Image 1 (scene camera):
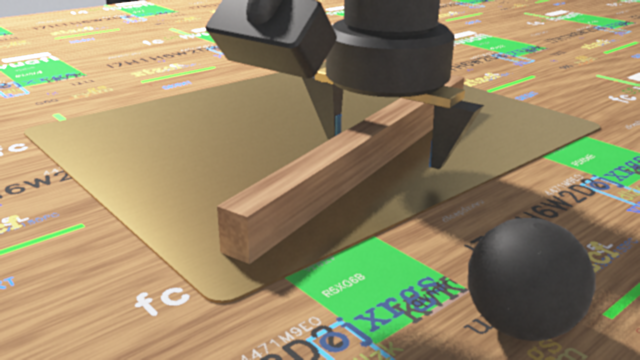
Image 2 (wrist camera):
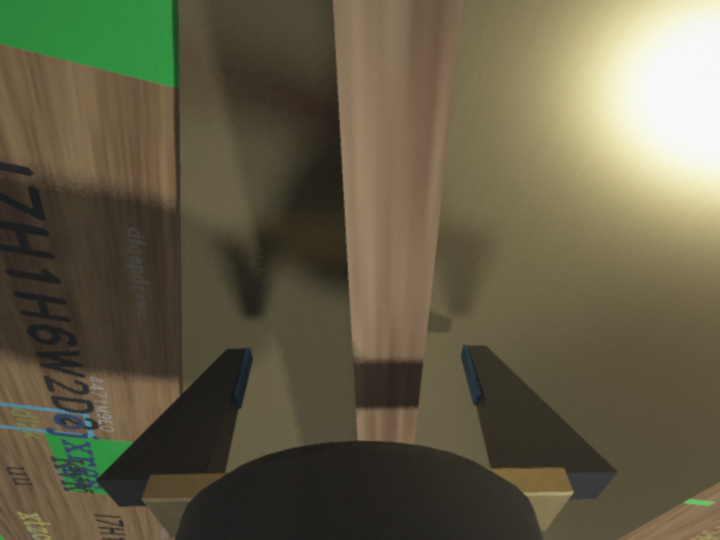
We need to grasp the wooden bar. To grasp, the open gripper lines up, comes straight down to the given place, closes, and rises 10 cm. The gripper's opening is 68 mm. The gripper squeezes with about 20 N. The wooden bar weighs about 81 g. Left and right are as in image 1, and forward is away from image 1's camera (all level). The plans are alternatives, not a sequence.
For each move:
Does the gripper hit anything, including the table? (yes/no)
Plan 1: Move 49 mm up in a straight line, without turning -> no
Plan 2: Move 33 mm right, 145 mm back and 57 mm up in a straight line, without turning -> yes
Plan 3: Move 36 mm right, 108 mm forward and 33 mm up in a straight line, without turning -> no
